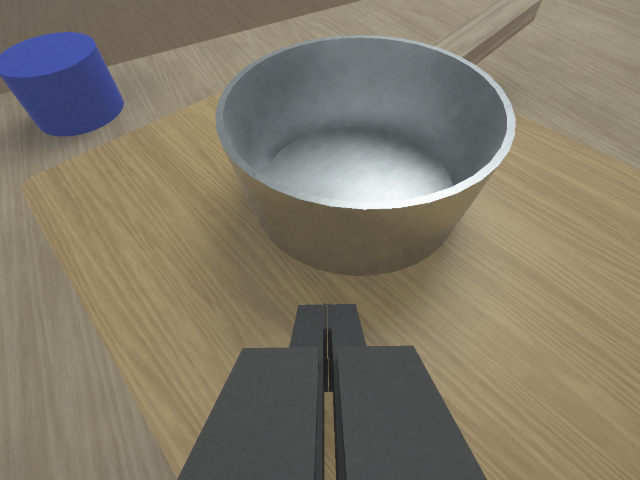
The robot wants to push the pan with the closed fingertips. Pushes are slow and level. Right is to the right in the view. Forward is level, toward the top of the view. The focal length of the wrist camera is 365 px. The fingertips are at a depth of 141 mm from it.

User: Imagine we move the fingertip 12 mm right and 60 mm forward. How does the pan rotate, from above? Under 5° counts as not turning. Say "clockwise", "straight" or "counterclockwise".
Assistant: straight

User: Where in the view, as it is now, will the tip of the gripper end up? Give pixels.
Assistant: (351, 213)

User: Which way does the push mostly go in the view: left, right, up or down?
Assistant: up

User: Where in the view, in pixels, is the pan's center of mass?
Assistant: (366, 154)

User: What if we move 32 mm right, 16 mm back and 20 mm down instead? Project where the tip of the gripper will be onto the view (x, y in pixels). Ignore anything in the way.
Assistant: (406, 386)
